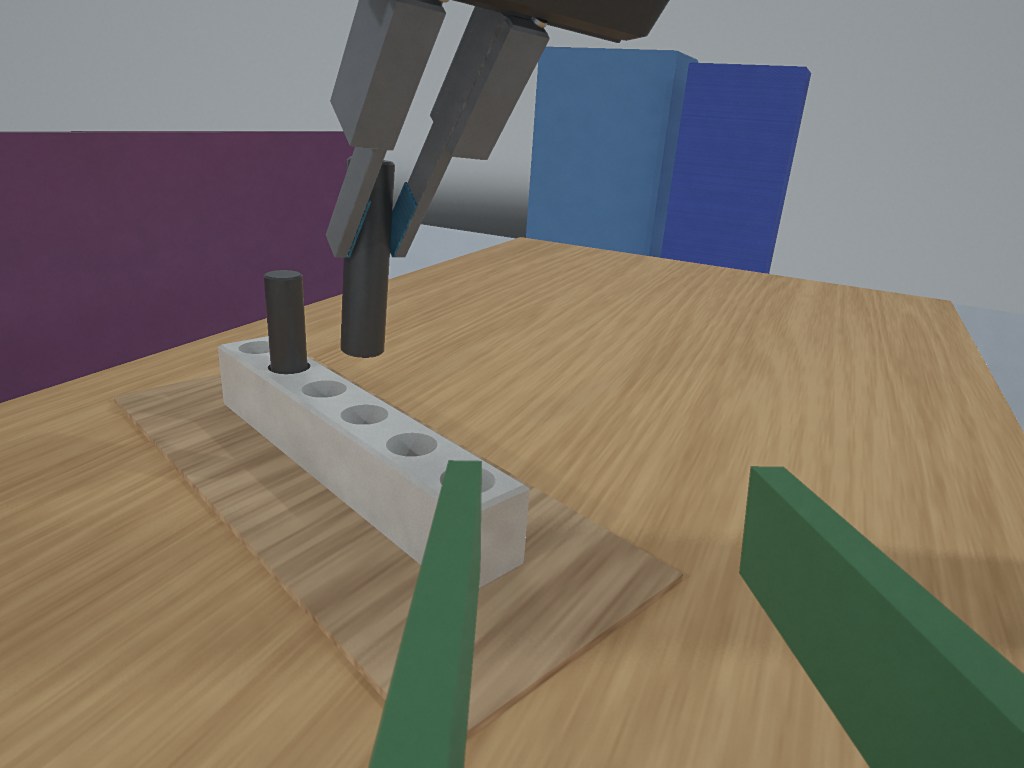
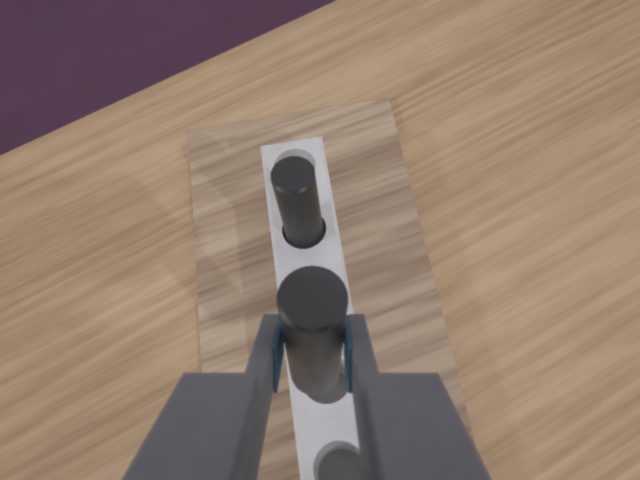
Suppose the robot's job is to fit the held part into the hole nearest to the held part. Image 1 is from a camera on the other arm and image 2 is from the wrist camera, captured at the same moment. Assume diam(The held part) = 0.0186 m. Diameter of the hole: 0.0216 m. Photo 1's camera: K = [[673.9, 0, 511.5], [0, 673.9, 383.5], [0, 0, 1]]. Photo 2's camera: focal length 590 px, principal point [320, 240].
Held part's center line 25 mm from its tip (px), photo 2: [314, 353]
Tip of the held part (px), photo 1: [362, 351]
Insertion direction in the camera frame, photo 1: [-0.06, 0.92, 0.38]
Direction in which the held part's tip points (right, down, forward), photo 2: [0.00, 0.44, 0.90]
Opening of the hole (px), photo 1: [364, 414]
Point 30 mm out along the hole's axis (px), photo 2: [321, 360]
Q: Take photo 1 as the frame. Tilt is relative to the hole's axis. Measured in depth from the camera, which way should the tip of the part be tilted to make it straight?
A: Away from the camera
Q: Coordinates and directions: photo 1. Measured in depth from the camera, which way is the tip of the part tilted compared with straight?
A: Toward the camera
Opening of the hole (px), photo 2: [326, 378]
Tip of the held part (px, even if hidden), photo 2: [314, 371]
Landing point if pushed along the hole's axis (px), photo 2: [320, 389]
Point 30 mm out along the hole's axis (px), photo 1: [363, 352]
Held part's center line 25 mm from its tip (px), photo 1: [365, 295]
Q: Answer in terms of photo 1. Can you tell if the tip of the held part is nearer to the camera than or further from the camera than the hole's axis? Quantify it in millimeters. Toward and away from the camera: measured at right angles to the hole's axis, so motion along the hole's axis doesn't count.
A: 5 mm nearer
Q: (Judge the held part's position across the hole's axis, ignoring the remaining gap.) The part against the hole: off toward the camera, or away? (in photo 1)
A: toward the camera
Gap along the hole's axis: 32 mm
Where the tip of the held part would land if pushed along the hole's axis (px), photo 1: [363, 419]
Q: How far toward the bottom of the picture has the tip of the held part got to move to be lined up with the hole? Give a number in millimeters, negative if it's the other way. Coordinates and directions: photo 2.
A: -5
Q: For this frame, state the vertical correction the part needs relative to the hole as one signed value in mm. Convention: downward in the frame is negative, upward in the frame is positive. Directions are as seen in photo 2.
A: +5 mm
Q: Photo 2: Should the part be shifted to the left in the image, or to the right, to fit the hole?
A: It should be shifted to the right.
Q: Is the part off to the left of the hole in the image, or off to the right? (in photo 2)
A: It's off to the left.
